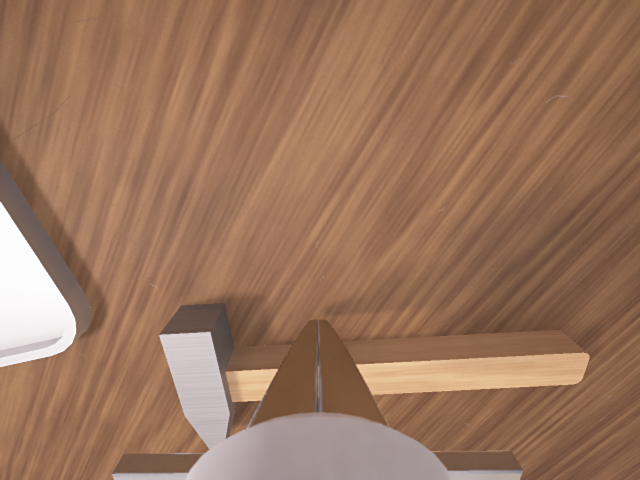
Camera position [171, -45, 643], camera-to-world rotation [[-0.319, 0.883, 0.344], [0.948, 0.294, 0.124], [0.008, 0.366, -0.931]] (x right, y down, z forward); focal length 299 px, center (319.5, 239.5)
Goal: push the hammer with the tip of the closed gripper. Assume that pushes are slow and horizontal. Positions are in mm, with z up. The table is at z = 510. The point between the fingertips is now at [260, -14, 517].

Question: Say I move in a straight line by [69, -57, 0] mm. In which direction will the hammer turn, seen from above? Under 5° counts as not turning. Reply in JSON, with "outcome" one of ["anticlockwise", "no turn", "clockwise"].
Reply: {"outcome": "no turn"}
